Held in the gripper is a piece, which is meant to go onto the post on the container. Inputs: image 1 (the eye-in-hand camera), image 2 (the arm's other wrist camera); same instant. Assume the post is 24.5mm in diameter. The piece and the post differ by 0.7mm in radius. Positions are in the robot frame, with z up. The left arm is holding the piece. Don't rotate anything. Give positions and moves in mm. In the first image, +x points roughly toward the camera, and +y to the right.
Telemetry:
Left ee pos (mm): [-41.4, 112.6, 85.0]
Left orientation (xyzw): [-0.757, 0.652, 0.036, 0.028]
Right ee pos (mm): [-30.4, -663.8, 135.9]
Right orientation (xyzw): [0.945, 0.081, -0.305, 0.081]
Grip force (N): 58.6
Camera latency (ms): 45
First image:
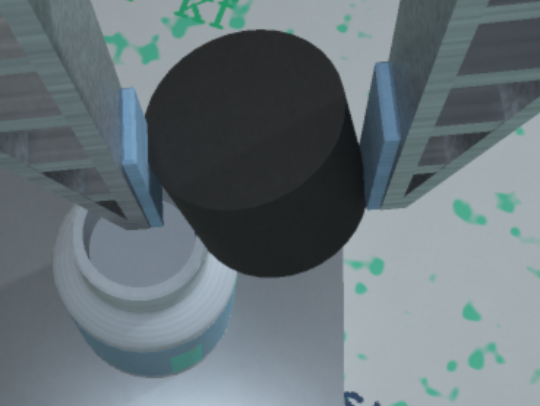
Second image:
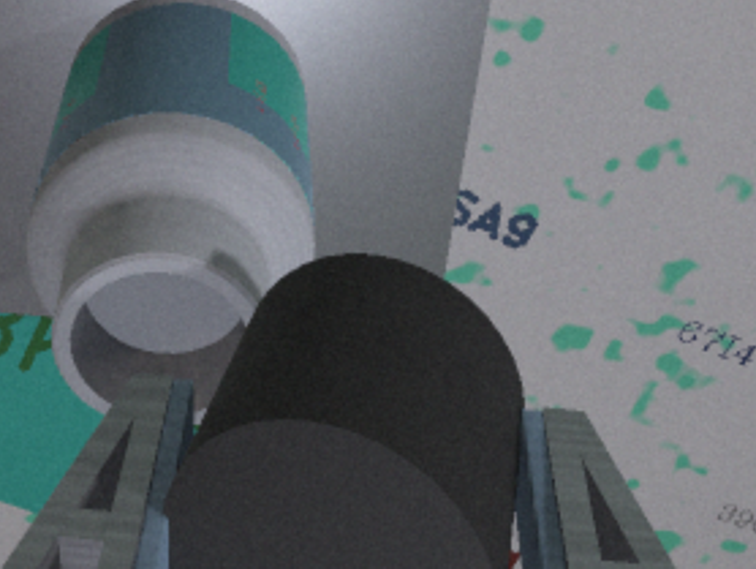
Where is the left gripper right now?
[-41.4, 112.6, 85.0]
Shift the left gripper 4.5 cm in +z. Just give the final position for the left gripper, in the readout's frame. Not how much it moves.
[-41.4, 112.6, 130.0]
